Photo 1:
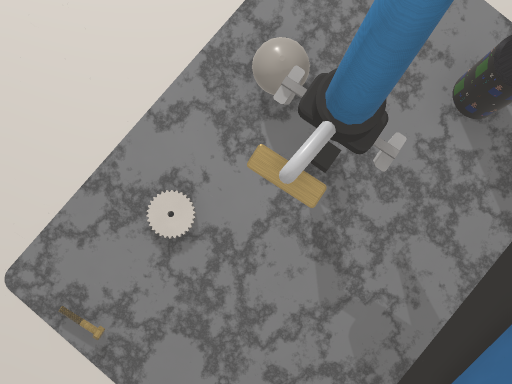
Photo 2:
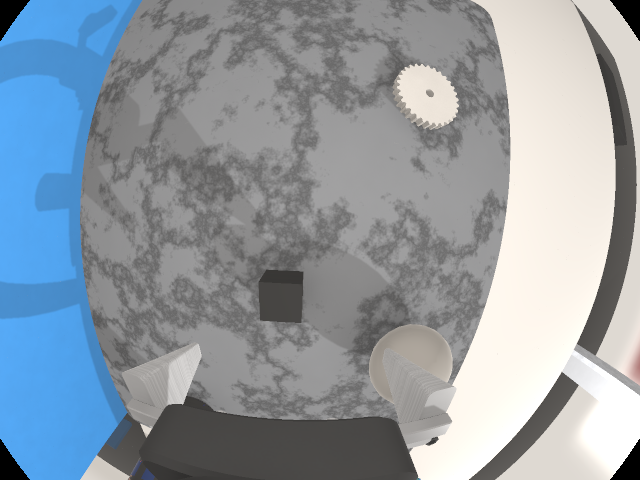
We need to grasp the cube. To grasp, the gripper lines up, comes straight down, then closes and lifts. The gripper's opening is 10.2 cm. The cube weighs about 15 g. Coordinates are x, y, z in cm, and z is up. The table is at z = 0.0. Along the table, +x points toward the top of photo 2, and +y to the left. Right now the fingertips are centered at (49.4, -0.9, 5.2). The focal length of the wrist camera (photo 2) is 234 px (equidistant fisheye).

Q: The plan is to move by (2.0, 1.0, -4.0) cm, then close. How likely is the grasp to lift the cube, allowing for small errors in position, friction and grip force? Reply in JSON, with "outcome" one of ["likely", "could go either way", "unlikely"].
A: {"outcome": "likely"}

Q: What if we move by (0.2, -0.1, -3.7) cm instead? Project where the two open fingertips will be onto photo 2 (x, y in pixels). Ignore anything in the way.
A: (221, 317) and (369, 321)

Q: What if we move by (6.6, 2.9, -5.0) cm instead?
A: (182, 224) and (326, 225)

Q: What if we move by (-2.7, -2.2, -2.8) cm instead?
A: (252, 361) and (396, 359)
